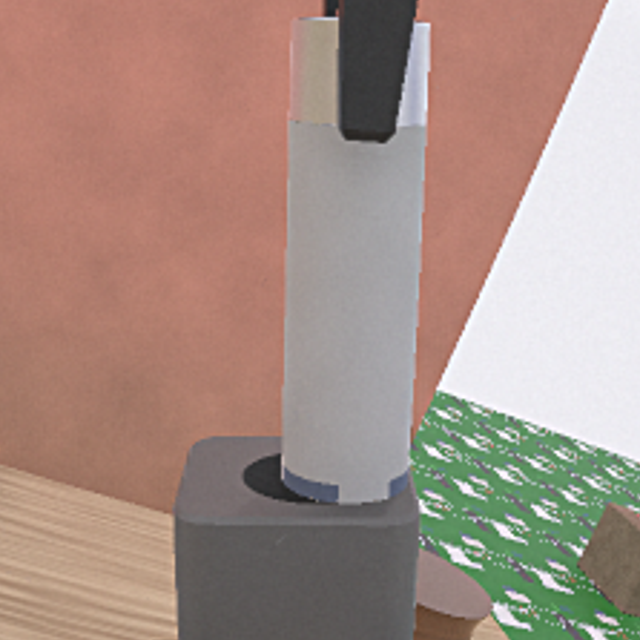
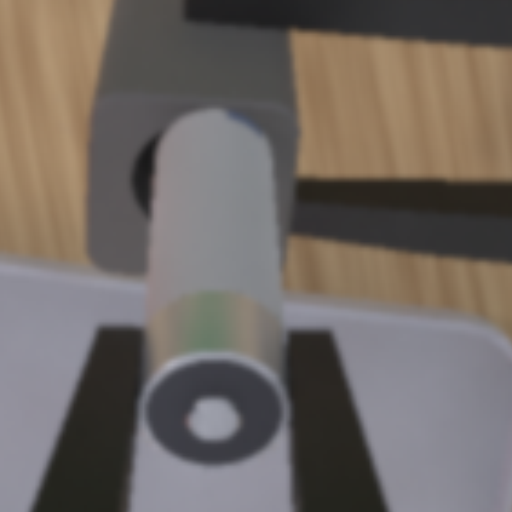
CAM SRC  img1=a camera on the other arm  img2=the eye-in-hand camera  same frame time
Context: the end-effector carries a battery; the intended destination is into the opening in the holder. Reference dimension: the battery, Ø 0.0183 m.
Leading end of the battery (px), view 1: [344, 480]
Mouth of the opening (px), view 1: [314, 475]
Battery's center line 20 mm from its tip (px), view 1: [349, 347]
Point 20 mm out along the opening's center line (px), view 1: [316, 344]
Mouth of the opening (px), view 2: [196, 181]
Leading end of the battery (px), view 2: [214, 159]
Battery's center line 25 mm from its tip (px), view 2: [214, 241]
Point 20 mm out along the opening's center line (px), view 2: [193, 248]
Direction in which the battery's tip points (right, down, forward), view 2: [0.03, -0.37, 0.93]
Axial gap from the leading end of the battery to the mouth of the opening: 0.3 mm
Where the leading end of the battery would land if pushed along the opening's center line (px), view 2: [214, 158]
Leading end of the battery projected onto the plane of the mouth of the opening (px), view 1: [344, 482]
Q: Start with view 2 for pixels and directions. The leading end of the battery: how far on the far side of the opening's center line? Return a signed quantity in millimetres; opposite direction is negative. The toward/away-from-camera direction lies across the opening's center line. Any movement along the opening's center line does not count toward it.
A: -4.3
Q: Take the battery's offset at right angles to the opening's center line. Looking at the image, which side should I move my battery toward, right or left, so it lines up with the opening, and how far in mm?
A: Left, 2.7 mm
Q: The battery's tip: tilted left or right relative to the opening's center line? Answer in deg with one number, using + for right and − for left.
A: -1
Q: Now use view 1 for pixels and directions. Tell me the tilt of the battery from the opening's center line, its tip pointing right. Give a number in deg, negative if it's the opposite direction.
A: -1
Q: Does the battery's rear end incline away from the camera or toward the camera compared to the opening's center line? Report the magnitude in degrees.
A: Toward, 1°
